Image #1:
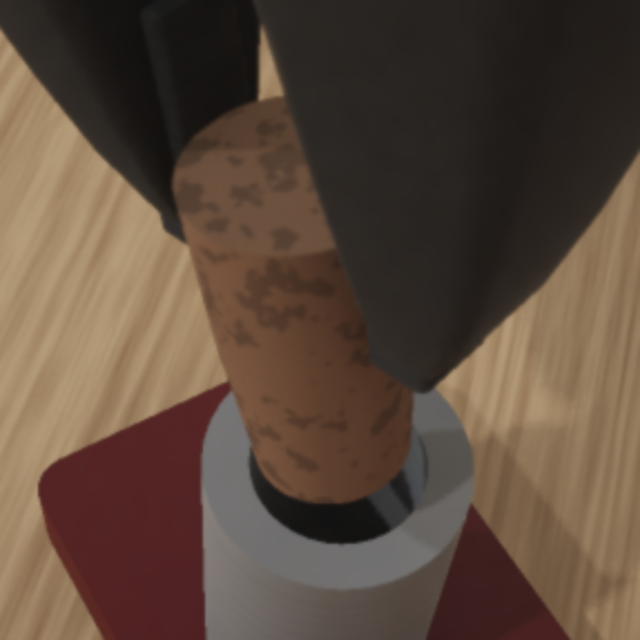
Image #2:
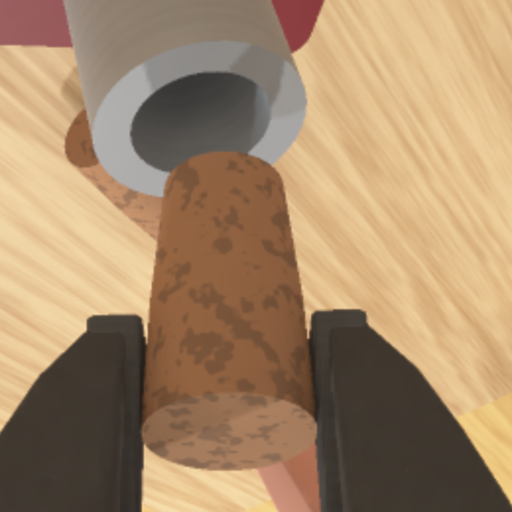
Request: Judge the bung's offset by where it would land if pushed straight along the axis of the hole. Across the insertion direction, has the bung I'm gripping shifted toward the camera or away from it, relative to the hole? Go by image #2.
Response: It has shifted away from the camera.
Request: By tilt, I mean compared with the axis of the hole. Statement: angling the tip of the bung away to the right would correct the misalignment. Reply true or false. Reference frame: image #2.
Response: false
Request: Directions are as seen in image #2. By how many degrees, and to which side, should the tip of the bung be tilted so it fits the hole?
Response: 11.8° to the left
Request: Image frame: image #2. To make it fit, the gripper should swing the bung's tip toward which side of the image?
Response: Left
